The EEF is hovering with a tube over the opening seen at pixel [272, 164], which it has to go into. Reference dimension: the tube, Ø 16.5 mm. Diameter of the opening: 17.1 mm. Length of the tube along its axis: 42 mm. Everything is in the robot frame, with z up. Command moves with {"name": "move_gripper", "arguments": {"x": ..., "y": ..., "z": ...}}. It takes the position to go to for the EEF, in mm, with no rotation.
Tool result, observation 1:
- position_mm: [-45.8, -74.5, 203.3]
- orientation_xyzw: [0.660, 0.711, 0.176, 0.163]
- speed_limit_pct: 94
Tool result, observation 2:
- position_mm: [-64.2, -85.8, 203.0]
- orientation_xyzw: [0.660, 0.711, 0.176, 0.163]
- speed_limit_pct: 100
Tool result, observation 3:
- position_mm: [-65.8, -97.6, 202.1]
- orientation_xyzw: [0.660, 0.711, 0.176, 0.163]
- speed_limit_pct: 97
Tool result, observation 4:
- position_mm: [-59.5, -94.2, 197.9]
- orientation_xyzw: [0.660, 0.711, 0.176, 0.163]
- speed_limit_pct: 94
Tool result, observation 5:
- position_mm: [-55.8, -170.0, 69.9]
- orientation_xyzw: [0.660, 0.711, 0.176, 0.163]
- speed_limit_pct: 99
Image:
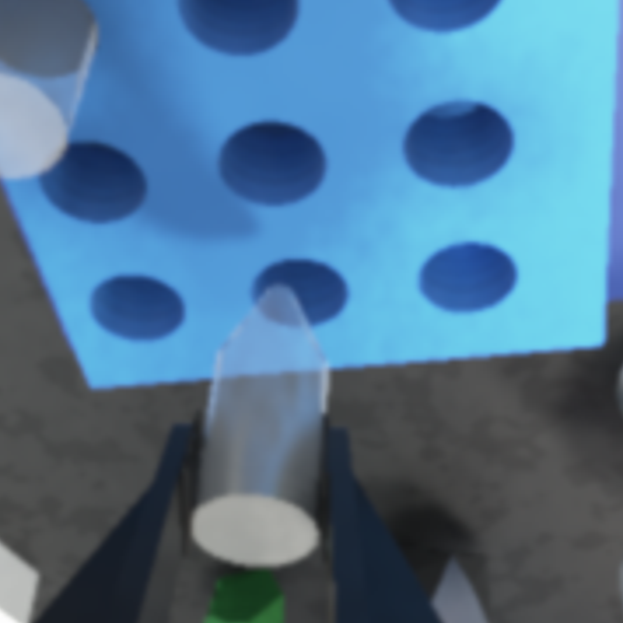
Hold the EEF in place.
{"name": "move_gripper", "arguments": {"x": -55.8, "y": -170.0, "z": 69.9}}
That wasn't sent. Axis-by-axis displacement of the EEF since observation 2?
[8.4, -84.2, -133.1]
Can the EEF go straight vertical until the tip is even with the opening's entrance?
{"name": "move_gripper", "arguments": {"x": -55.8, "y": -170.0, "z": 59.0}}
